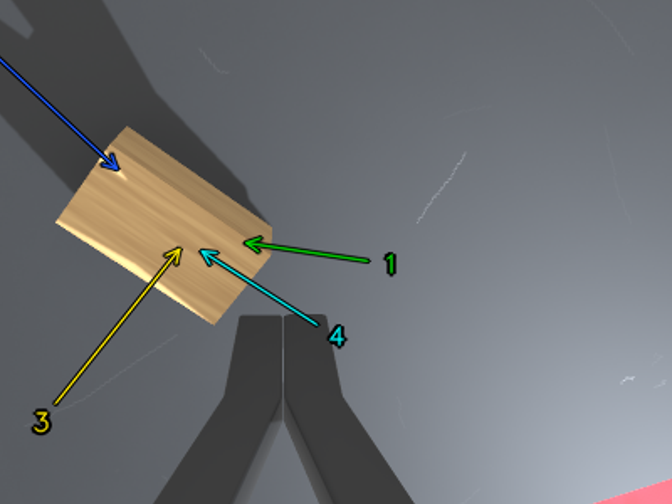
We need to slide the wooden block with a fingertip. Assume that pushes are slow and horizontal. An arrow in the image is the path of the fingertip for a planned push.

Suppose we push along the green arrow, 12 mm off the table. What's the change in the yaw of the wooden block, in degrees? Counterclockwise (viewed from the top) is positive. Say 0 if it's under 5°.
0
